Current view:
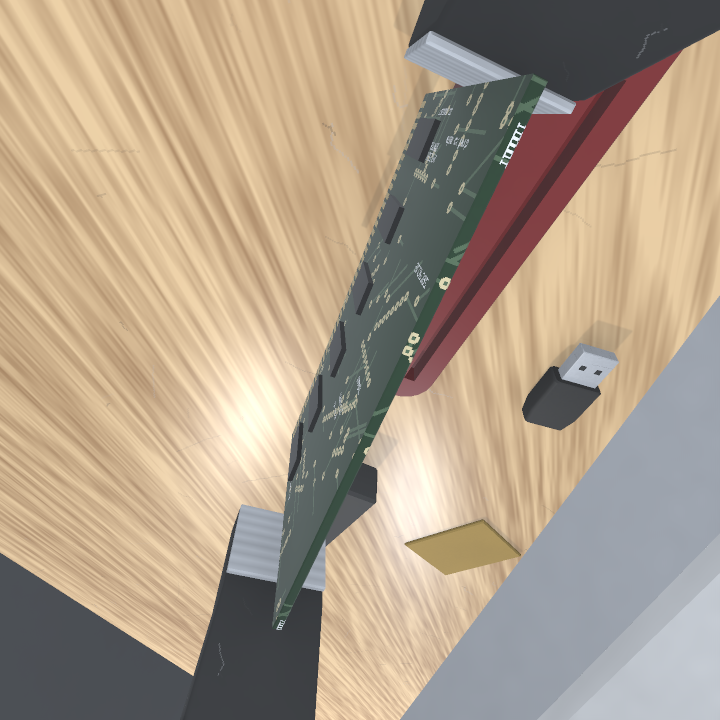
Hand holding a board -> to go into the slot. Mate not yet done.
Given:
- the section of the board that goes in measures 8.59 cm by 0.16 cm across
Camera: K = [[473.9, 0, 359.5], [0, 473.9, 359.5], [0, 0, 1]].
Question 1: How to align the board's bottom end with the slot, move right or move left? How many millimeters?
right, 32.9 mm
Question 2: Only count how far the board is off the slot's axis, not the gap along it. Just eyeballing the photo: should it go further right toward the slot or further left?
It should go further right.
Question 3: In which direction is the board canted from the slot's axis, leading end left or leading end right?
left
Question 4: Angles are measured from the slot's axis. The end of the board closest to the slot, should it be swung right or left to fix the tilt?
It should be swung right.
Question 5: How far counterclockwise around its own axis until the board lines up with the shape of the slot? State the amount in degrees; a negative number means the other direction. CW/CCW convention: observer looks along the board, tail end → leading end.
-1
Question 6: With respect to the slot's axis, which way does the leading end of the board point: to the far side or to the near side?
far side
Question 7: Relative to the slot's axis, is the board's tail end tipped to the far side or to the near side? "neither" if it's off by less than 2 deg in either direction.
near side
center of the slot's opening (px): [489, 264]
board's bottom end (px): [351, 292]
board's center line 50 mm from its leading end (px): [368, 412]
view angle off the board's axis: 20 deg
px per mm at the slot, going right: 4.2
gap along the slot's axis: 11.9 mm
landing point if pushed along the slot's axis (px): [355, 265]
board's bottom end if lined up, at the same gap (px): [496, 291]
